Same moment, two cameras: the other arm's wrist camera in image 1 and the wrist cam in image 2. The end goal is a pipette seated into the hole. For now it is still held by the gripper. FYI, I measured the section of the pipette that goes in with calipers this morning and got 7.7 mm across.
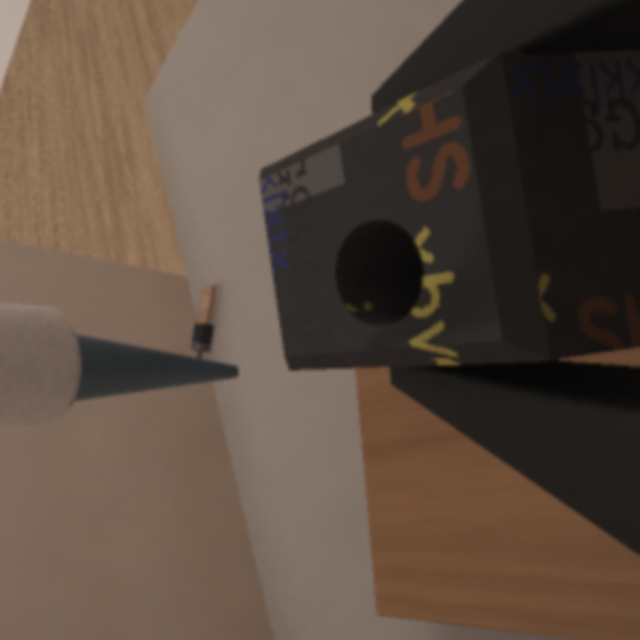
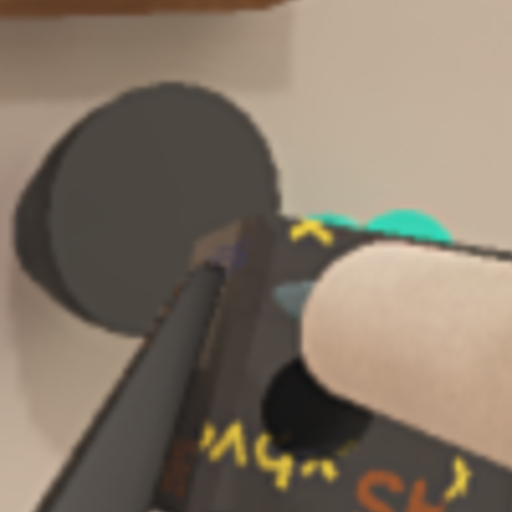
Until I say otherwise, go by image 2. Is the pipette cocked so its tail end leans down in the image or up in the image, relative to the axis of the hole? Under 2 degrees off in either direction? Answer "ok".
Down

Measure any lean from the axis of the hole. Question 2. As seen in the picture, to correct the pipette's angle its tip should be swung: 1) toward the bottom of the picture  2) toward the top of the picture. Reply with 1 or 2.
1

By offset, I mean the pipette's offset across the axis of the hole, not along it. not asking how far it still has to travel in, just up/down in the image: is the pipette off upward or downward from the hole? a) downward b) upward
b

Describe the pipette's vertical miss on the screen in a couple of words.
Too far up

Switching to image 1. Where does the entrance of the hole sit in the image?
(376, 273)

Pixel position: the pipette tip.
(234, 371)

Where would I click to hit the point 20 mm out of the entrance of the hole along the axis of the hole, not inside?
(208, 290)

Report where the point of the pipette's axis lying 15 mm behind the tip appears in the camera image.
(121, 368)

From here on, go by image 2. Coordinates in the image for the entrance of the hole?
(317, 407)

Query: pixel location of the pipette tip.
(281, 294)

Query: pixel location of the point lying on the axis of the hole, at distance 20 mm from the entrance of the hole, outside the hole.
(372, 410)

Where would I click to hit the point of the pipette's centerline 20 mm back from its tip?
(360, 317)

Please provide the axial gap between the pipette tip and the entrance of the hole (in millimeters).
11.9

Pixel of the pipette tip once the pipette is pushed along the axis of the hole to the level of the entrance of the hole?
(254, 300)

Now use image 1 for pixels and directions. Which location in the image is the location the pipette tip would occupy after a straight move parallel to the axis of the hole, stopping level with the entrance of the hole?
(323, 359)

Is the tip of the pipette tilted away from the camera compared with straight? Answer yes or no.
yes

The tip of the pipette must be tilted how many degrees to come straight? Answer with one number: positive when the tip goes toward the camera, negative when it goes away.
+7°

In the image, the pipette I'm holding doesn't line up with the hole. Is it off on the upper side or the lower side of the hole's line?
lower

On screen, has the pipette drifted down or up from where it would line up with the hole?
Down
